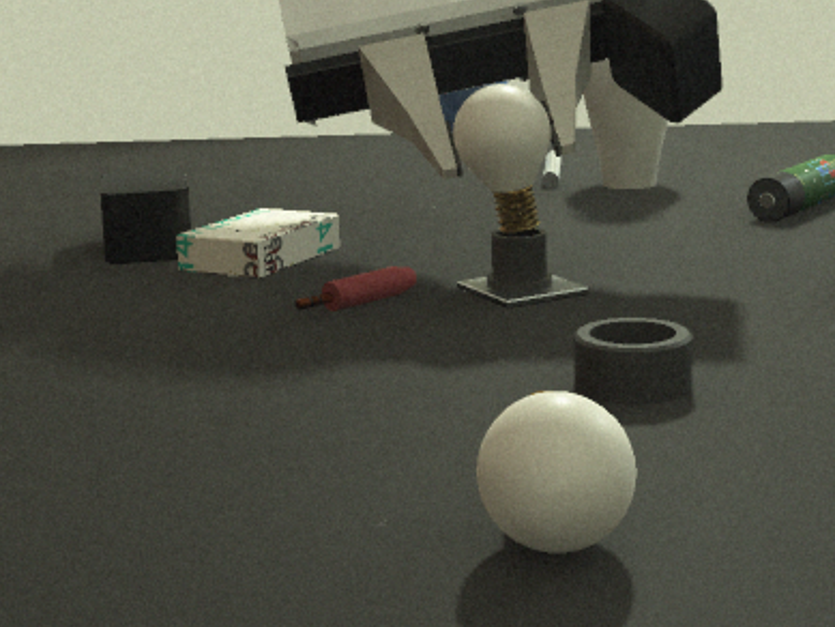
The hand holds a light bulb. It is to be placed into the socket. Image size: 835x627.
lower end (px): [519, 227]
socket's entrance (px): [518, 232]
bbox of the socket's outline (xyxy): [497, 228, 540, 237]
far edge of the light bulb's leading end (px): [519, 223]
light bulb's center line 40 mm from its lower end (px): [497, 110]
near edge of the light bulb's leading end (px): [520, 232]
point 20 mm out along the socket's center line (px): [517, 173]
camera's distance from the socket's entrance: 51.5 cm
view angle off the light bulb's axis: 78 deg
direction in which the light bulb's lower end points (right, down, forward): [0.19, 0.97, 0.17]
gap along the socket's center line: 2.4 mm
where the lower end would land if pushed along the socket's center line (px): [520, 235]
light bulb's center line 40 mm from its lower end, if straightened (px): [517, 107]
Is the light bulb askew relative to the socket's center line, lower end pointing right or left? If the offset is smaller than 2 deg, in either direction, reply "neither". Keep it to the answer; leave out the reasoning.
right
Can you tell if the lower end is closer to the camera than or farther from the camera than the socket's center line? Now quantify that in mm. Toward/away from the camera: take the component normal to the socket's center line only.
Can't tell exactly from this view: somewhere between 13.0 mm closer and 2.0 mm farther. I'd look again from closer, or from another side.
